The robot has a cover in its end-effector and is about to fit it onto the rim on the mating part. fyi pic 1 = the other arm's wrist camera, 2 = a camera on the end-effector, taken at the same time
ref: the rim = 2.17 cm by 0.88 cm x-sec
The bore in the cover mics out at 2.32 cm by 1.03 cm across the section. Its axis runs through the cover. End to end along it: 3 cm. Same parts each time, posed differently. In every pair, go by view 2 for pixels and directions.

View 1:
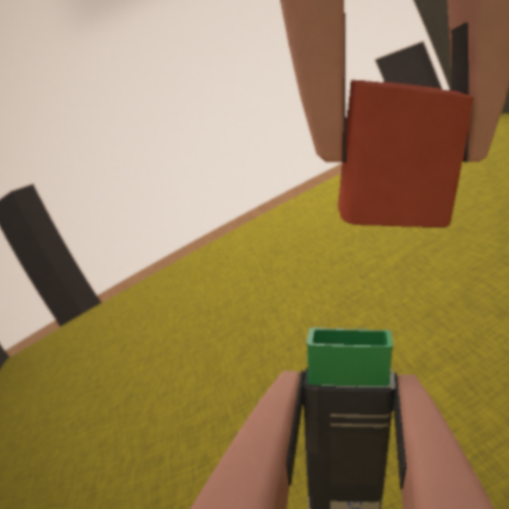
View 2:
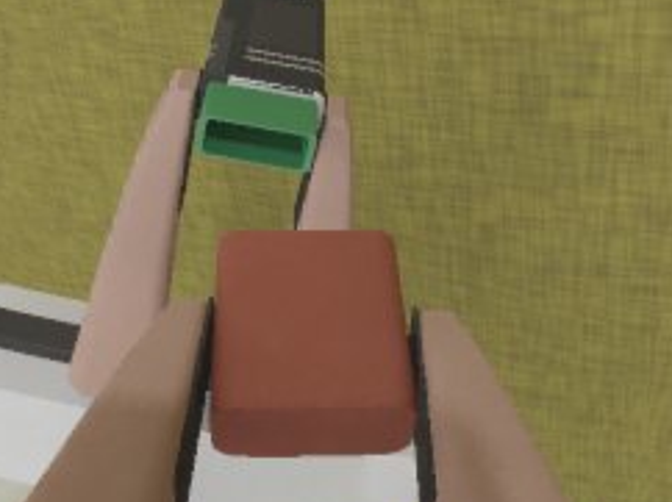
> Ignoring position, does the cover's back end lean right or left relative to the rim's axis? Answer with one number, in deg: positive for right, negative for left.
+3
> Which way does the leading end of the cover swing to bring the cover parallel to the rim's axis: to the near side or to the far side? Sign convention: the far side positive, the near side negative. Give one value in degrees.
+8
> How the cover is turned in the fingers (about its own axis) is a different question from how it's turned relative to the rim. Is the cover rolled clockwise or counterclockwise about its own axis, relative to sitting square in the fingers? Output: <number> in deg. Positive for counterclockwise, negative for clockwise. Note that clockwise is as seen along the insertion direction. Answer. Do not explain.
0
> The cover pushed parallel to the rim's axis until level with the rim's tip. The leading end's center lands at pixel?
[309, 142]
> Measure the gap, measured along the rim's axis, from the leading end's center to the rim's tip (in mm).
31.9

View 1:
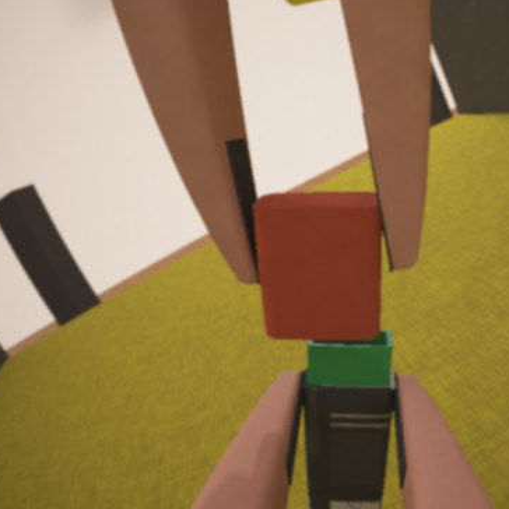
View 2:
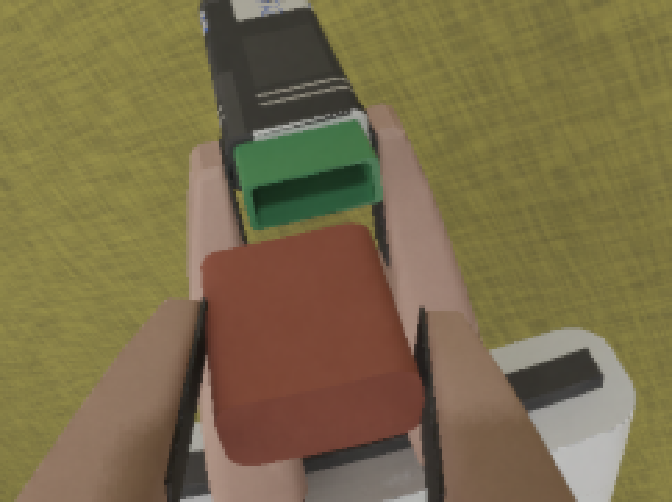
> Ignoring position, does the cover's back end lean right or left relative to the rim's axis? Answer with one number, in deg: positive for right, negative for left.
-2
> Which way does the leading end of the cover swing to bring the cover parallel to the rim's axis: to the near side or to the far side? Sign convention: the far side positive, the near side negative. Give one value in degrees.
+2
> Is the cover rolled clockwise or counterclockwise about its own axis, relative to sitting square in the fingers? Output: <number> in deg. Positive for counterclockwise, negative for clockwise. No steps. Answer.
+11
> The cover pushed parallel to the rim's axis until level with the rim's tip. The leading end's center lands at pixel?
[282, 240]
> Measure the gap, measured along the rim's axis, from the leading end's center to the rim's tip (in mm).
7.4

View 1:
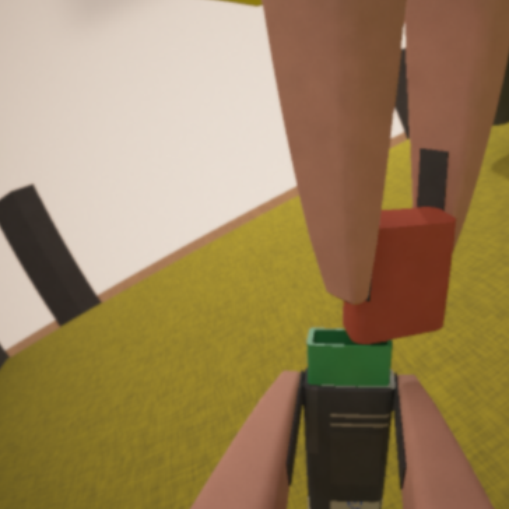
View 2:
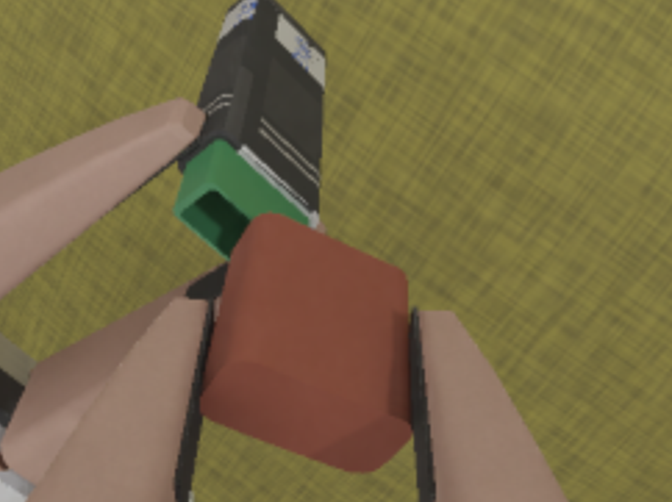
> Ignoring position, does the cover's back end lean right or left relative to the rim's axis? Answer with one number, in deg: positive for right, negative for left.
-2
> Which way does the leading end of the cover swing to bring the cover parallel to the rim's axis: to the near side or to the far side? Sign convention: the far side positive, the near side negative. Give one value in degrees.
+2
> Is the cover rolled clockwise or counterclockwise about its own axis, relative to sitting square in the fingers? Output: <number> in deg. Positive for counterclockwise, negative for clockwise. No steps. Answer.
-26
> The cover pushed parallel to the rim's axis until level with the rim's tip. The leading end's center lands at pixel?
[319, 266]
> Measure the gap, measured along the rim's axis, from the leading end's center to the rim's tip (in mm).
0.8
